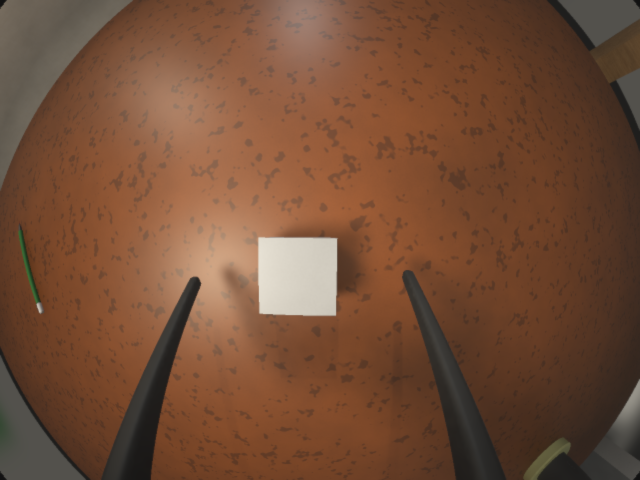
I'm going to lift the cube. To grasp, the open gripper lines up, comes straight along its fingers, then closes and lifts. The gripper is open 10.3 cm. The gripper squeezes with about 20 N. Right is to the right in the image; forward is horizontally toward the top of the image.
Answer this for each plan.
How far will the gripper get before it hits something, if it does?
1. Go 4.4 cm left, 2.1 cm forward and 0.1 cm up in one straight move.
About 3.9 cm
